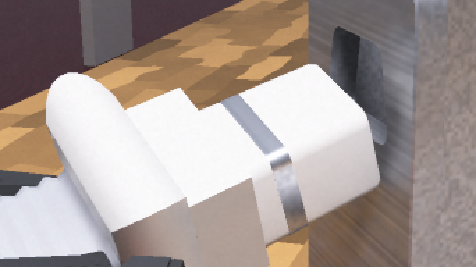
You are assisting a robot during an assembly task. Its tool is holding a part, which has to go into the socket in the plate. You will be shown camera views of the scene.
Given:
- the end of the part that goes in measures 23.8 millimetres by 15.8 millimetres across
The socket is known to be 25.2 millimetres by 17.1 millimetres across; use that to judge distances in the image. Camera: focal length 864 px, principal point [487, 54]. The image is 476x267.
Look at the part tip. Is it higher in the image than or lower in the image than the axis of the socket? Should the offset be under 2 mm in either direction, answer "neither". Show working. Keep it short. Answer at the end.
Leading end at [342, 119], socket at [355, 81]
Gap along the axis ≈ 3.6 mm
Pushed straight in, it lands at [361, 116]
Its miss has a component of 35.4 px toward the bottom of the picture
Scale that way ≈ 5.64 px/mm
Offset = 35.4 / 5.64 = 6.3 mm
Answer: lower
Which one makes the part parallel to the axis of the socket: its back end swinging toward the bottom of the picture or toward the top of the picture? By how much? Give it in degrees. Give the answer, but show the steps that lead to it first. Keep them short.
Leading end at [342, 119]
30 mm back along its center line: [177, 197]
If it were straight, that would be at [163, 143]
The difference has a component of 55.8 px toward the bottom of the picture
At about 6.4 px/mm, that's 55.8 / 6.4 = 8.7 mm
Its back end leans asin(8.7 / 30) = 17° that way, so its leading end points toward the top of the picture
Answer: 17 degrees up
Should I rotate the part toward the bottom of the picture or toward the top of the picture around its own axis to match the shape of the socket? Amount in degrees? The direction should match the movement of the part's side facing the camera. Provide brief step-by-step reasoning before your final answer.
Across its leading end, its midline runs from [310, 86] to [377, 154]
Matched to the socket, that would run from [314, 103] to [374, 136]
So it's rolled about 19° toward the bottom of the picture
Answer: 19 degrees up
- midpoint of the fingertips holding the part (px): [85, 232]
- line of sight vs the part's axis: 70 degrees
